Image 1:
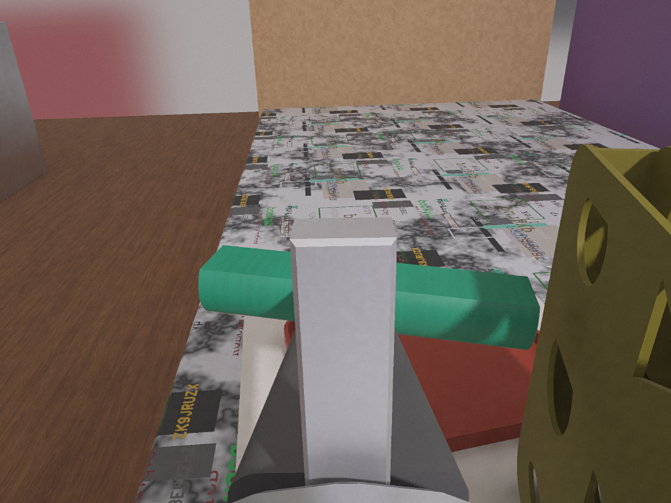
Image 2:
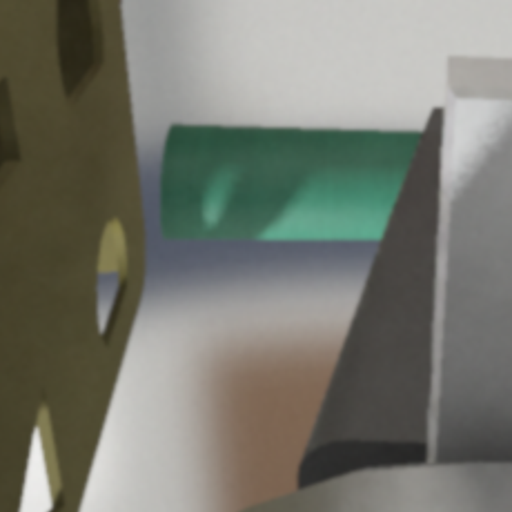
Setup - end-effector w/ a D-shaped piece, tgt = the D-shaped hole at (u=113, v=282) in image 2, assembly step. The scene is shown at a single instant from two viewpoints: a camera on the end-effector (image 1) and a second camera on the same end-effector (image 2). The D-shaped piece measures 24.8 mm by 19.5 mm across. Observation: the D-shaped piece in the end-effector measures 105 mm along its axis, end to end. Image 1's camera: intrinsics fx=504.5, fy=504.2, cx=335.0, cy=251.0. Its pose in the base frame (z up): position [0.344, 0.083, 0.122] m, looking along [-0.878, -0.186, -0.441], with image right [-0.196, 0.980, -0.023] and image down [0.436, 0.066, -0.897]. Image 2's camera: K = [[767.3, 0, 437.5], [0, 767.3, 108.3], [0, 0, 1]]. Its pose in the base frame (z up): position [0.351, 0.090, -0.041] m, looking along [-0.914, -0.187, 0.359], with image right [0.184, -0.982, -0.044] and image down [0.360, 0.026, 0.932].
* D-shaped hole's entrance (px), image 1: [591, 237]
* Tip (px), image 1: [529, 310]
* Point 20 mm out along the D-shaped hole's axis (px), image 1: [520, 233]
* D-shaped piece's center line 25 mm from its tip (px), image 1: [449, 301]
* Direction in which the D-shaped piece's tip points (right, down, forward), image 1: [0.99, 0.10, -0.14]
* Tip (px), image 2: [170, 183]
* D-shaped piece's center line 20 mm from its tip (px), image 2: [268, 184]
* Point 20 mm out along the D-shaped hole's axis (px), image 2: [208, 276]
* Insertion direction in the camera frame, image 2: [-0.98, 0.03, -0.19]
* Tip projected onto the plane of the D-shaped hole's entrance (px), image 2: [97, 186]
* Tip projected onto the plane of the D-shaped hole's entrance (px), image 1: [577, 314]
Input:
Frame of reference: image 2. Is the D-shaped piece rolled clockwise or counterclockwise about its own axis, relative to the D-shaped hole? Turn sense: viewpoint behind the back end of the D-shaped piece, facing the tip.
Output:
Counterclockwise
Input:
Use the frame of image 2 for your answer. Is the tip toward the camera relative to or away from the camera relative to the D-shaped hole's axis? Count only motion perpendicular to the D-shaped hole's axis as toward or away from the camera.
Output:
Toward
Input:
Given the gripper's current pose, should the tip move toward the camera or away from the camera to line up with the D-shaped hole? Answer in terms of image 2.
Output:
Away
